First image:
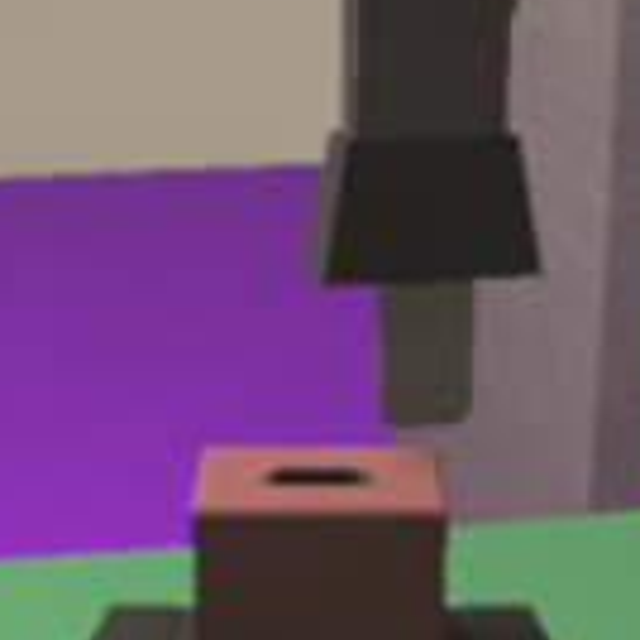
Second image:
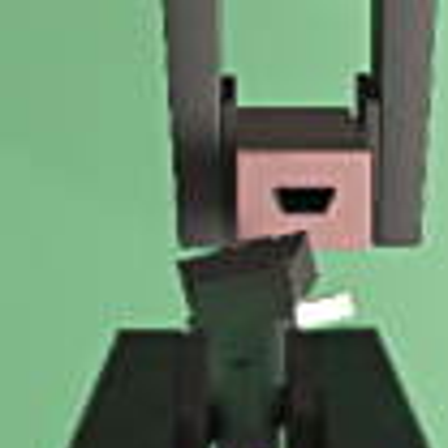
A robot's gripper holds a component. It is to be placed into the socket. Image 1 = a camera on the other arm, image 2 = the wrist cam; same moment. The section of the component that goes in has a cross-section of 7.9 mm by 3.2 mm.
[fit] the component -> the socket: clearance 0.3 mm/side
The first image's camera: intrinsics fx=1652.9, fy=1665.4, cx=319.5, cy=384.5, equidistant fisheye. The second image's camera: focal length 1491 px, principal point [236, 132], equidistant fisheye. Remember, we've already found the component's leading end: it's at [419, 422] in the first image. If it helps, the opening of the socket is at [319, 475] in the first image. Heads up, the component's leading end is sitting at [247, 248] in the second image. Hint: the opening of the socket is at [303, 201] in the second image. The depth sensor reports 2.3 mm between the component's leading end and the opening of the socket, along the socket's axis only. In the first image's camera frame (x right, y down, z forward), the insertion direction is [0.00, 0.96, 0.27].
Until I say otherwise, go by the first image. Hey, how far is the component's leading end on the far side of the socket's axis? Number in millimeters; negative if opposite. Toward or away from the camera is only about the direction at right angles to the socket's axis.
6.5
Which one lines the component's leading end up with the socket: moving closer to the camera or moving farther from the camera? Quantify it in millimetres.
Closer, 6.5 mm
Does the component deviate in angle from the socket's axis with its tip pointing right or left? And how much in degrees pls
0 degrees
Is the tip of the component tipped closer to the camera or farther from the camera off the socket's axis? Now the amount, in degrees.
0 degrees
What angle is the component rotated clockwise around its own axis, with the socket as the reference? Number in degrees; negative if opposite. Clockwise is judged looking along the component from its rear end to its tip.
-13
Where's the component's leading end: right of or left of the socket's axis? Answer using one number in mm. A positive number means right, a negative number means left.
7.8
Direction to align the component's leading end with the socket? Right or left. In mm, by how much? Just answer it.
Left, 7.8 mm
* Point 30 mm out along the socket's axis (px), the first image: [319, 80]
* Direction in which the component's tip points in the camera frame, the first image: [0.00, 0.96, 0.28]
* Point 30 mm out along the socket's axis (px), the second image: [313, 250]
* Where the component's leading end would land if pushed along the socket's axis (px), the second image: [247, 245]
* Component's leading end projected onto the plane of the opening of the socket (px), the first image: [419, 449]
